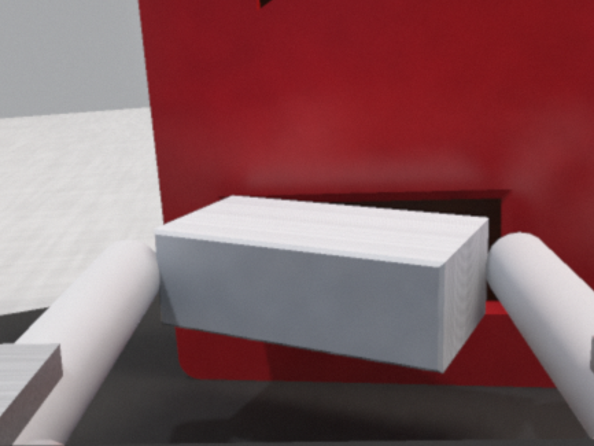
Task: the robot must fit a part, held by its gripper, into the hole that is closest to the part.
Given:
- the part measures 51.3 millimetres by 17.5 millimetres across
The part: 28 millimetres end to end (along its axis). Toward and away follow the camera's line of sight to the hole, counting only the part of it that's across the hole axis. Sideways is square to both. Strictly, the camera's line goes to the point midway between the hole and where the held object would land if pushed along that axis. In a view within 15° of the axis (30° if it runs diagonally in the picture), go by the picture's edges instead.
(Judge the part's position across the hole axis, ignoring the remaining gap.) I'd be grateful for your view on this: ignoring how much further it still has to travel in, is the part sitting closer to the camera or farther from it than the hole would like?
closer

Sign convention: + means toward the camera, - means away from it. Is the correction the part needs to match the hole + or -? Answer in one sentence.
The correction is -.

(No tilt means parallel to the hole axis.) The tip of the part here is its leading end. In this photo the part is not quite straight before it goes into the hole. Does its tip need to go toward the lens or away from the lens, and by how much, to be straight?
Away from the lens, 7.2°

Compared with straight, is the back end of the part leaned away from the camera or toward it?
Away from the camera

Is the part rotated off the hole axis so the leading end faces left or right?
right

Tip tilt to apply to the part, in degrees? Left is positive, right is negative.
+12.6°

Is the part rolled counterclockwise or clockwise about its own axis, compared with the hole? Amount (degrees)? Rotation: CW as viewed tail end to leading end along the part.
clockwise, 2.6°

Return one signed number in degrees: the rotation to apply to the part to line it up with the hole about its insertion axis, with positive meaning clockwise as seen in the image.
-2.6
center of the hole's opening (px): (362, 254)
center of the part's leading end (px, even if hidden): (353, 250)
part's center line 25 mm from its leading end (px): (294, 292)
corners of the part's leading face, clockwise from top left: (237, 198), (485, 220), (482, 307), (241, 275)
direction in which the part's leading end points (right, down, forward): [0.43, -0.25, 0.86]
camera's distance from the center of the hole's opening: 16.5 cm
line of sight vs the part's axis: 28.3°
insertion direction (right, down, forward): [0.20, -0.25, 0.95]
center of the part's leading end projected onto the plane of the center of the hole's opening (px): (361, 234)
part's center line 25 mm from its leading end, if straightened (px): (331, 293)
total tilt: 14.5°
